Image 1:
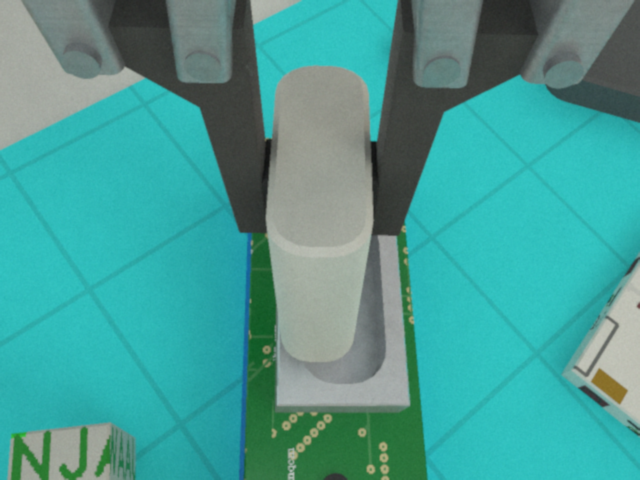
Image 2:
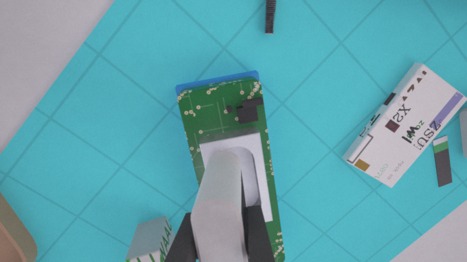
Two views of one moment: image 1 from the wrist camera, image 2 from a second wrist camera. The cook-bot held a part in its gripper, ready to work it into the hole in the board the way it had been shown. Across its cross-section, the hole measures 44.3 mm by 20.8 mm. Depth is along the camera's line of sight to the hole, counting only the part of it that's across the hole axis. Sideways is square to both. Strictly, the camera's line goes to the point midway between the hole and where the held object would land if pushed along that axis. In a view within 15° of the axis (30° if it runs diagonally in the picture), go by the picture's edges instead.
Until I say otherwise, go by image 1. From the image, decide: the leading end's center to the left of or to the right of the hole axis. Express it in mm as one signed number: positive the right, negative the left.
-5.9
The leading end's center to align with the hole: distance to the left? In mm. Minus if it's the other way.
-5.9
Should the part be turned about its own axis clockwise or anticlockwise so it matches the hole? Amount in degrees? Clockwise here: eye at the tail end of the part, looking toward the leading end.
2 degrees anticlockwise
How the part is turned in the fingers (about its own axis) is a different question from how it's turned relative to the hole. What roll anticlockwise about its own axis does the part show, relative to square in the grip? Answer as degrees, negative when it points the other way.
0
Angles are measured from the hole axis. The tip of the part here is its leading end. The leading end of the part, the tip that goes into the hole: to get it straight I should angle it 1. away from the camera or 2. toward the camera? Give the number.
1
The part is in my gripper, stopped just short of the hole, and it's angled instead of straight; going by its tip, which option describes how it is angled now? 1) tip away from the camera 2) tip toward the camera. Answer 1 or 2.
2
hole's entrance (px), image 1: (340, 291)
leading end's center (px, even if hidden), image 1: (318, 282)
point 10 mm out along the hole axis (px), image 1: (347, 277)
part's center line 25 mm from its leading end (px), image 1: (319, 227)
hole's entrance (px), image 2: (238, 185)
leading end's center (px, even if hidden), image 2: (227, 187)
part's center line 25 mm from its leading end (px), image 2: (225, 214)
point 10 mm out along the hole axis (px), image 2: (240, 195)
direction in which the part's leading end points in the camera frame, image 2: [0.02, -0.25, 0.97]
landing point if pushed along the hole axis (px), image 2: (227, 185)
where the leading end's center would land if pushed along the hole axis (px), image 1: (317, 285)
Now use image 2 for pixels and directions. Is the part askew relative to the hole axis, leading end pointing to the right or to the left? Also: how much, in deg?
6 degrees right
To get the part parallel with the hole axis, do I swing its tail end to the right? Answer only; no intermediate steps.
yes
